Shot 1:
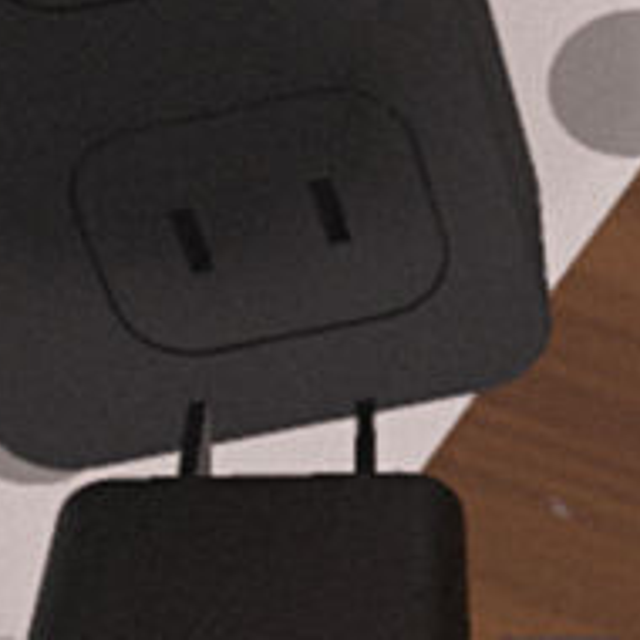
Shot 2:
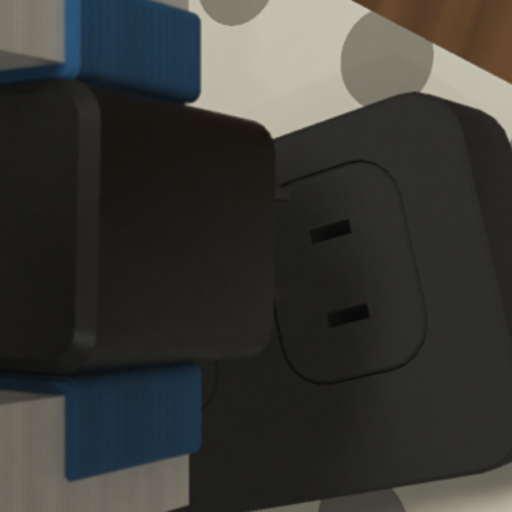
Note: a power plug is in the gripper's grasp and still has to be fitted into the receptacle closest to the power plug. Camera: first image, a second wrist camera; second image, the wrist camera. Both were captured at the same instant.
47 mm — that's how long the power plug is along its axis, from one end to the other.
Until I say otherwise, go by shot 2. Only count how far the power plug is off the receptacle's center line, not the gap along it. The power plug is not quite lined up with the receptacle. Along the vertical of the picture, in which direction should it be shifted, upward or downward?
Downward
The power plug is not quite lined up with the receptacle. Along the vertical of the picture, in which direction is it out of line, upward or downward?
Upward
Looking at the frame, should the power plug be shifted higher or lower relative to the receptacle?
Lower
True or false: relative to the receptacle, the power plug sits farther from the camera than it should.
False
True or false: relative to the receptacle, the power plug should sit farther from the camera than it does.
True
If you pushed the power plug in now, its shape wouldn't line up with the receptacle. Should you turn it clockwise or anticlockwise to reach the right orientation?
Turn it anticlockwise.
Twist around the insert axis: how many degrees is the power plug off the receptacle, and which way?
14°, clockwise
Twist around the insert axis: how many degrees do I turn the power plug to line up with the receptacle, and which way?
14°, counterclockwise
